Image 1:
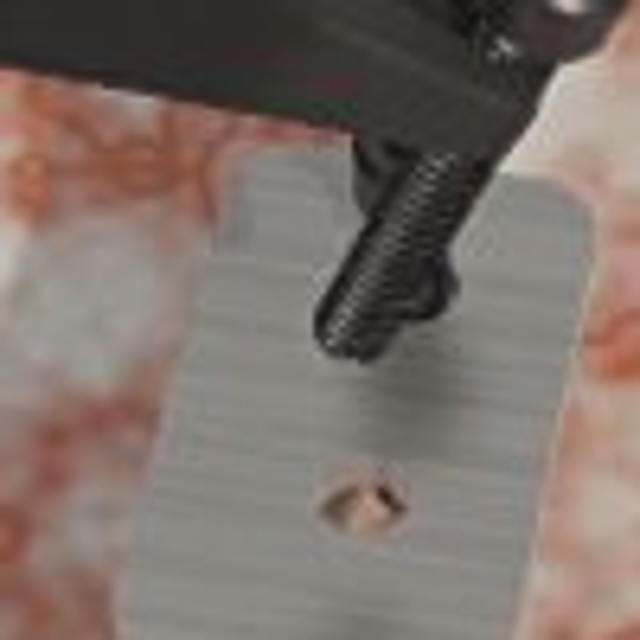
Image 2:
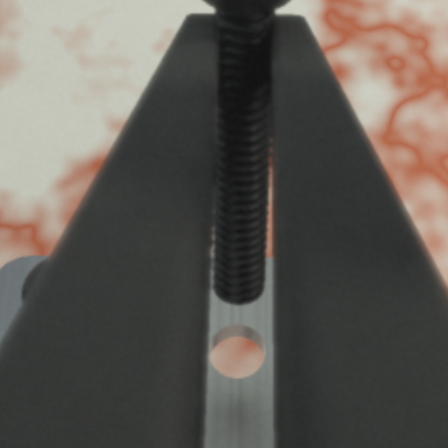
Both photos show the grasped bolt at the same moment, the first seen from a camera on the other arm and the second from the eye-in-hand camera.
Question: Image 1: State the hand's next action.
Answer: Tilt the grasped bolt's back end 18° left and 5° farther from the camera, pivoting on its bottom. Move the grasped bolt 1 mm right. Then push it straight in.
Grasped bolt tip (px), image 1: (350, 331)
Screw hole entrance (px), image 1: (363, 494)
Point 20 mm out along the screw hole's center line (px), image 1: (360, 332)
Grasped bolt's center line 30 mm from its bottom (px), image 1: (492, 89)
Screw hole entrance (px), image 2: (237, 351)
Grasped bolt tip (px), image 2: (238, 287)
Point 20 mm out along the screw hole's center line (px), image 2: (237, 281)
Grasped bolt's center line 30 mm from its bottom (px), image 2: (244, 70)
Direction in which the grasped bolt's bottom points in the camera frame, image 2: [-0.02, 0.80, 0.60]
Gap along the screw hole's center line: 20 mm
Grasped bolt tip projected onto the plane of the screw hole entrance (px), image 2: (238, 356)
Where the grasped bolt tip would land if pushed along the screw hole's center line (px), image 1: (352, 494)
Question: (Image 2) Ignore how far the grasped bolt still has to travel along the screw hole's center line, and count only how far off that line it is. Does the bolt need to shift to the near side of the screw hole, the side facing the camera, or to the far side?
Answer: far
